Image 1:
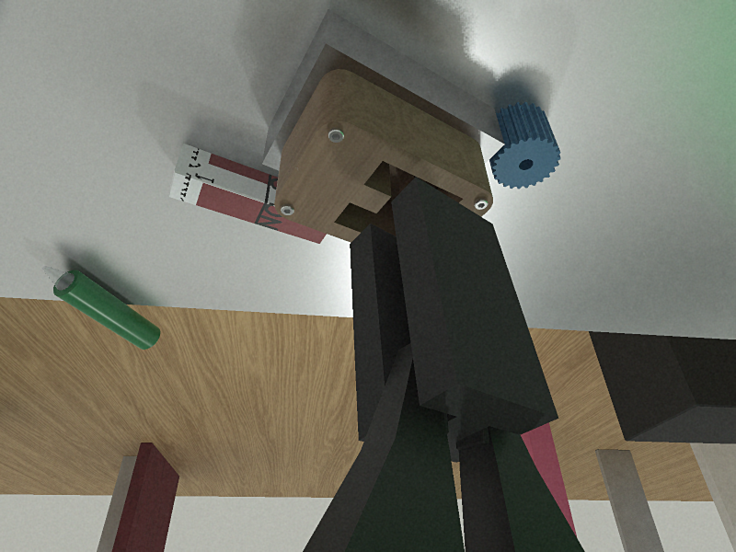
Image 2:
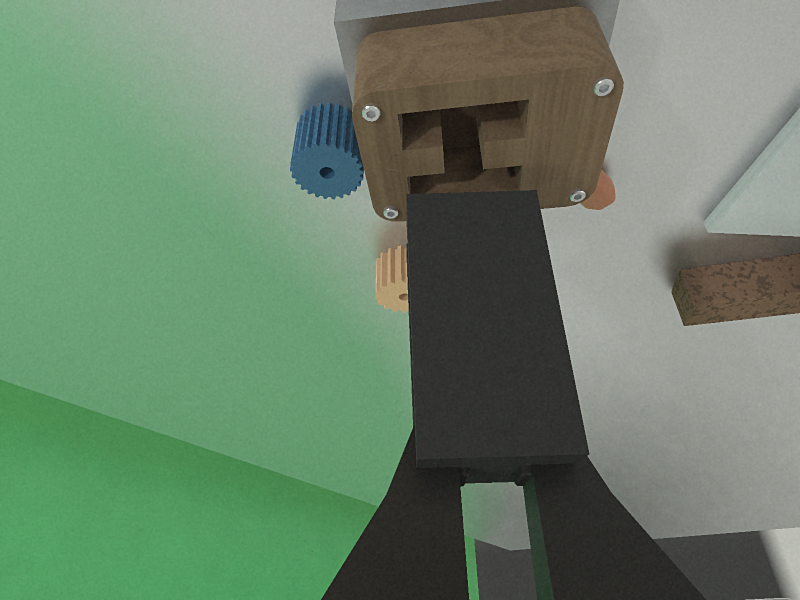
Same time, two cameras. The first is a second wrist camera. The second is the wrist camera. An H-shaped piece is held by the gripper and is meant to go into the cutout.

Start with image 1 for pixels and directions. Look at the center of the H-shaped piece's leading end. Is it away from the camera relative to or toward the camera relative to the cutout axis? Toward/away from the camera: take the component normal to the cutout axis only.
toward
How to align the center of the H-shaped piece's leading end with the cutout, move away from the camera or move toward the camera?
away
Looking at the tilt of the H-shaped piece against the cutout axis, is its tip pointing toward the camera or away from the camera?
away
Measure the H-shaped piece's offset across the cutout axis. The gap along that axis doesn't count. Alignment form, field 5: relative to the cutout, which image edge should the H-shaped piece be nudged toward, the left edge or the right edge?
Left edge
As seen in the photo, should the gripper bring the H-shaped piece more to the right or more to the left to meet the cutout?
It should bring it more to the left.
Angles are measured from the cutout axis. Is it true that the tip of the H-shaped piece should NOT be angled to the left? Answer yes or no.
yes
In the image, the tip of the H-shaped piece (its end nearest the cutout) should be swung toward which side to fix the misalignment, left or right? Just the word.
right
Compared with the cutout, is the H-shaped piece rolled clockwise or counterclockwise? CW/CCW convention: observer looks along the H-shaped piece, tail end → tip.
clockwise
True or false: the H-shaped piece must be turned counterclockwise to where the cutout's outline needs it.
True
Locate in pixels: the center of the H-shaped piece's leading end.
(420, 234)
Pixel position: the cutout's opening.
(396, 210)
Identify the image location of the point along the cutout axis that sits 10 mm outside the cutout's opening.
(398, 231)
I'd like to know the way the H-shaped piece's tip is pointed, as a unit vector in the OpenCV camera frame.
[-0.06, -0.76, 0.65]
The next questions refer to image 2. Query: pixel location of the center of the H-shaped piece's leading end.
(465, 230)
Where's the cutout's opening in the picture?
(463, 158)
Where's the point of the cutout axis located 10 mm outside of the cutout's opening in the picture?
(466, 182)
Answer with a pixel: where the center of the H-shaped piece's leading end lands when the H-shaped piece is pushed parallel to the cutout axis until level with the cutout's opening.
(460, 185)
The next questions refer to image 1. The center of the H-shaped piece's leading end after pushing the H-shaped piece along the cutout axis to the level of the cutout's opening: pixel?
(416, 194)
